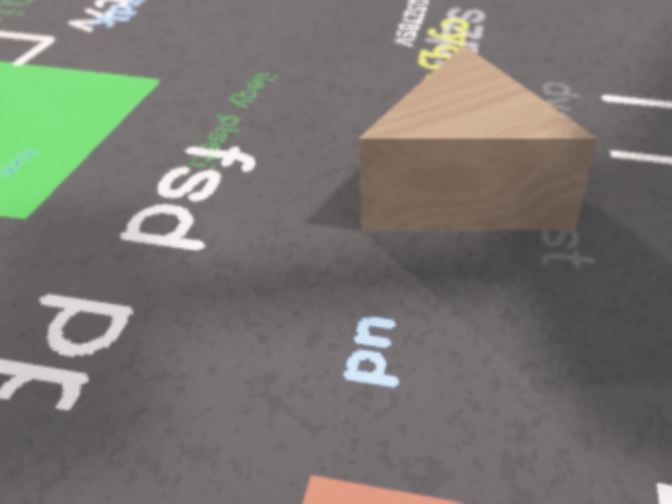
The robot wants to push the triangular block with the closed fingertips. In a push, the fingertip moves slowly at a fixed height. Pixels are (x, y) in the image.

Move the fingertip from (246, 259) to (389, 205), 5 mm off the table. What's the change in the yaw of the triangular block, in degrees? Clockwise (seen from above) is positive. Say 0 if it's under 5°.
0

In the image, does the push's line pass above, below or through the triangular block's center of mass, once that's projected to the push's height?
Through it

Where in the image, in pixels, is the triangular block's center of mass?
(468, 148)

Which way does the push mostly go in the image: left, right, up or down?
right
